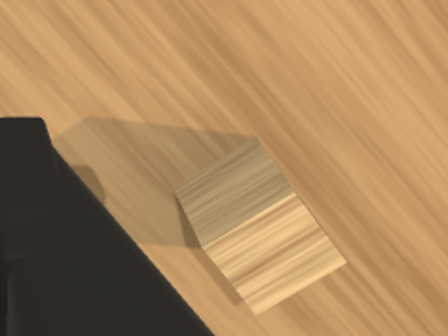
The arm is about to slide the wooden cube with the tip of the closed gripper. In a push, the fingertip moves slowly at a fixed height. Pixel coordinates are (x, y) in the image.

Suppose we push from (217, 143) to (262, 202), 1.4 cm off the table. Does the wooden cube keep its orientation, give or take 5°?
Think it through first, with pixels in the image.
In the image, it goes mostly down.
The center of mass is at (256, 223). Projected to the push's height, it's at (252, 216).
The push's line passes right of the center of mass.
Pushing down, right of the center of mass, turns it clockwise.
Answer: No.
